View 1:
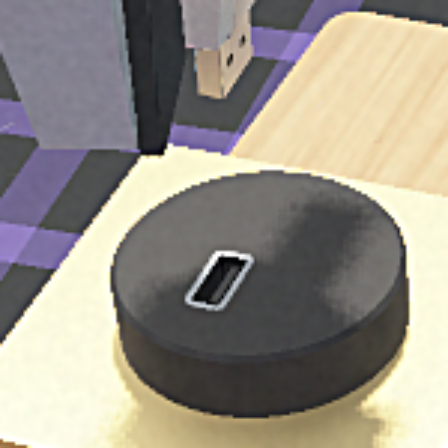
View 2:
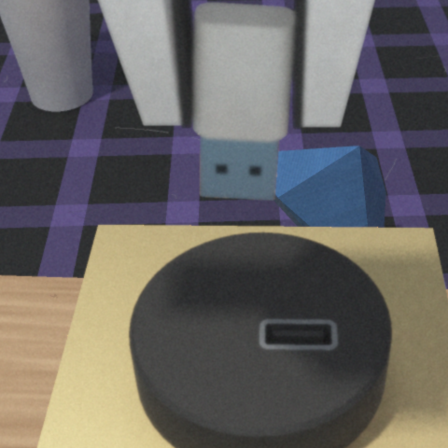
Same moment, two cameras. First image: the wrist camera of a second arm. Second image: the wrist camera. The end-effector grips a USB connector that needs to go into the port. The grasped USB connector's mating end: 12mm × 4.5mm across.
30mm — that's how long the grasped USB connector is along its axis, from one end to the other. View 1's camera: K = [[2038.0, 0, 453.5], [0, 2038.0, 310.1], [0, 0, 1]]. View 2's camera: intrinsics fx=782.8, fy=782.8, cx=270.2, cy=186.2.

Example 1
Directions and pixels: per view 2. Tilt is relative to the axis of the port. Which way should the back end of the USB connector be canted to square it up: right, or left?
It should be canted left.
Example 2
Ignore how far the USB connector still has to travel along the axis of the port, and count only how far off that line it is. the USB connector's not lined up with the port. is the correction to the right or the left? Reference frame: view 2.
to the right
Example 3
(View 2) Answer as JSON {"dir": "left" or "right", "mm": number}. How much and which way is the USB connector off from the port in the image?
{"dir": "left", "mm": 10.6}
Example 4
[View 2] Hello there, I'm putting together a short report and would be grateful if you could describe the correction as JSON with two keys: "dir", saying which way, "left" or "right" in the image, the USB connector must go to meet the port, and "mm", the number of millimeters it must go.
{"dir": "right", "mm": 10.6}
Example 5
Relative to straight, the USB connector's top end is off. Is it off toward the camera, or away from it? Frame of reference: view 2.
away
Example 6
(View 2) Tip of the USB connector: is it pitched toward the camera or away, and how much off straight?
Toward, 4°
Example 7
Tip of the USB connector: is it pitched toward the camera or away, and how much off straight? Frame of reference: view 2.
Toward, 4°
